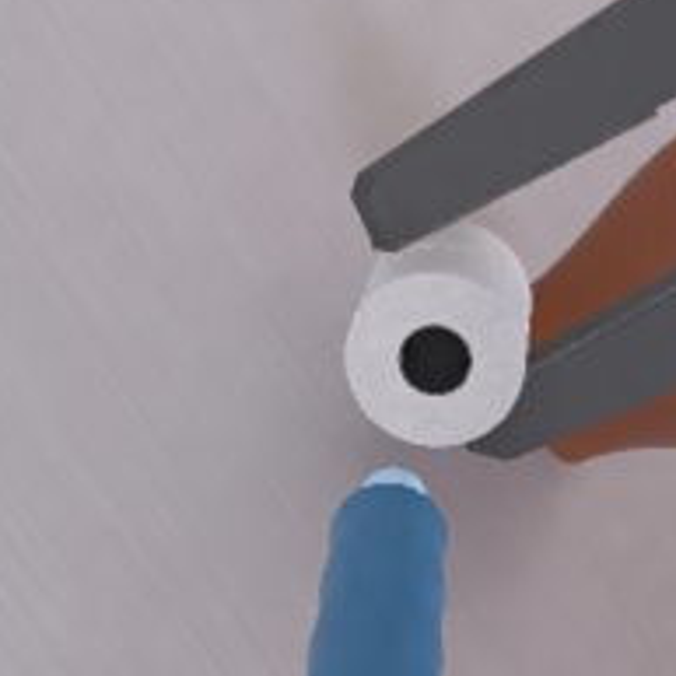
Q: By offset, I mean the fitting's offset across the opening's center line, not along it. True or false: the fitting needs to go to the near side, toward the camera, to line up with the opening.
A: True
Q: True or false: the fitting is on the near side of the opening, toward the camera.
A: False
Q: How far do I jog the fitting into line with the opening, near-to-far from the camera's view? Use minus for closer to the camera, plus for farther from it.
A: -8 mm
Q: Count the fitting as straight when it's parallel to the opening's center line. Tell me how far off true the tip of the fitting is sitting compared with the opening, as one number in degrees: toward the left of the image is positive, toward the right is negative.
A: 2°
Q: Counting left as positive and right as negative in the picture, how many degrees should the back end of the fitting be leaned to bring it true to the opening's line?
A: 2°
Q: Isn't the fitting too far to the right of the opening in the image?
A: No
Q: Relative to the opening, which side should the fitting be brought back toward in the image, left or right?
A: Right
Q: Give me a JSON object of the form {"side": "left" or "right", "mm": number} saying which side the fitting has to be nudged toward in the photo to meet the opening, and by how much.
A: {"side": "right", "mm": 1}
